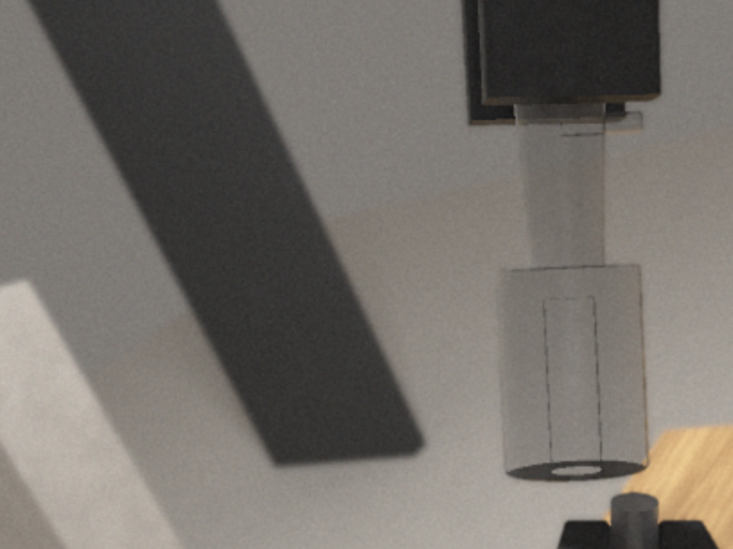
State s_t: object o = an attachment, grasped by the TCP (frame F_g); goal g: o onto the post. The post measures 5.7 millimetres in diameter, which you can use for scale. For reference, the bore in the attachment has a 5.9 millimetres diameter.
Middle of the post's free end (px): [634, 501]
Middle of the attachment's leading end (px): [576, 470]
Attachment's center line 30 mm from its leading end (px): [564, 206]
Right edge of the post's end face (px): [659, 501]
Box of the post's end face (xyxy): [609, 492, 659, 511]
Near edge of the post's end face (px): [634, 511]
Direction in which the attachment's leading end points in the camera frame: [0.05, 1.00, 0.06]
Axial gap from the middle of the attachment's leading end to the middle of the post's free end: 4 mm
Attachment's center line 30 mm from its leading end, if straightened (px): [577, 210]
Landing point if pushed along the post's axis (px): [576, 499]
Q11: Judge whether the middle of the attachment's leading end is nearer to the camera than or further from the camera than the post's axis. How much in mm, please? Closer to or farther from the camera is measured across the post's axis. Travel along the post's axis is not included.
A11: 0 mm
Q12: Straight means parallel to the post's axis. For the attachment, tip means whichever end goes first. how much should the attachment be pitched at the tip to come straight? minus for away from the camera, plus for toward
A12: -13.4°
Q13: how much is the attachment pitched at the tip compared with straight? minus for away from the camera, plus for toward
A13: +13.4°
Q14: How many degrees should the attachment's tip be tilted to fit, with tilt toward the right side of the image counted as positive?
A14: -3.0°
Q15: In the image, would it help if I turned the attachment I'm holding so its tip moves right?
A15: No
